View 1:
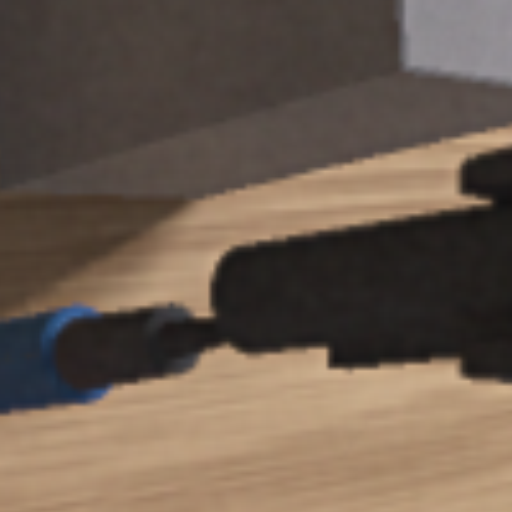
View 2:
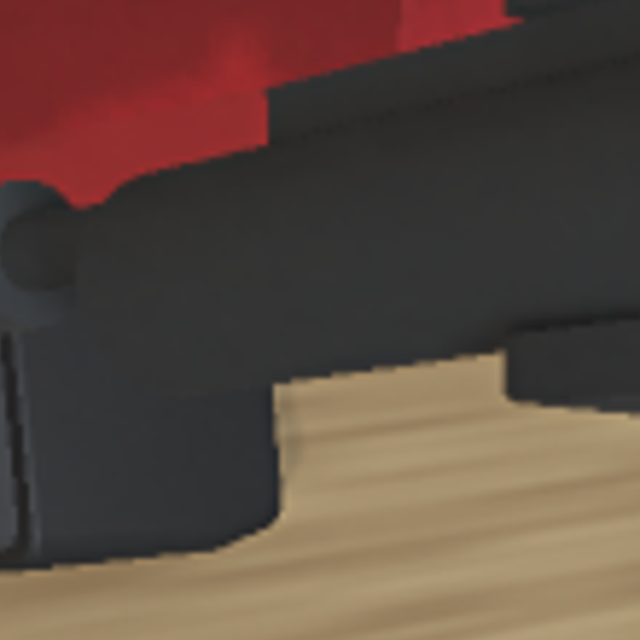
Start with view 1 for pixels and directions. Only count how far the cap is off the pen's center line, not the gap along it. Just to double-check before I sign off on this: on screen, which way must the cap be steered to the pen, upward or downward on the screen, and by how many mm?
Downward, 2.6 mm
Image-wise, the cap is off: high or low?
High
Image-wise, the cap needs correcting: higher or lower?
Lower
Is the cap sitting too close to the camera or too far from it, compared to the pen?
Too far
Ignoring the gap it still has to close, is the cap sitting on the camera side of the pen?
No
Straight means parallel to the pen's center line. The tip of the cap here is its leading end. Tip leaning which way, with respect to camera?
Toward the camera.
